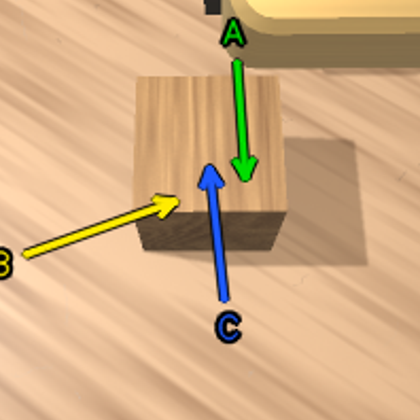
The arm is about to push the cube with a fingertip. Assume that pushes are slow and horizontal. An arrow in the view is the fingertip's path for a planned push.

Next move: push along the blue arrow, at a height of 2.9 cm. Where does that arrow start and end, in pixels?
From (224, 299) to (209, 168)

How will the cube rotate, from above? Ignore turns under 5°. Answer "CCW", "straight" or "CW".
straight
